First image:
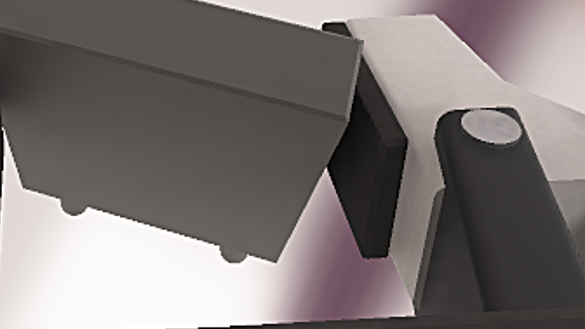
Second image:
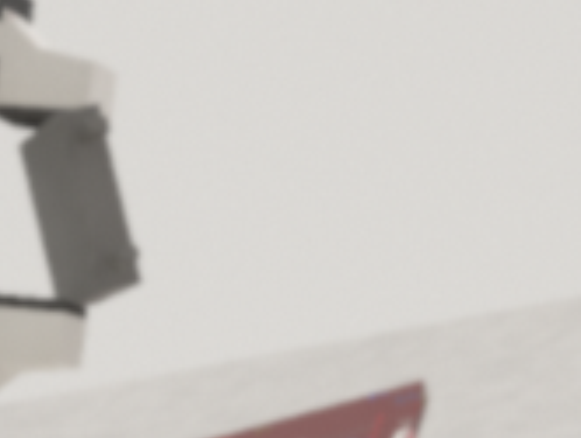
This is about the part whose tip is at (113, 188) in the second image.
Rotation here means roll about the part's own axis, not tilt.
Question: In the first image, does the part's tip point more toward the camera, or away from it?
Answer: Away
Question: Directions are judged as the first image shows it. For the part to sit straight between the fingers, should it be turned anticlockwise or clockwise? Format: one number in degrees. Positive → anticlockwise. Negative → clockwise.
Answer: 21
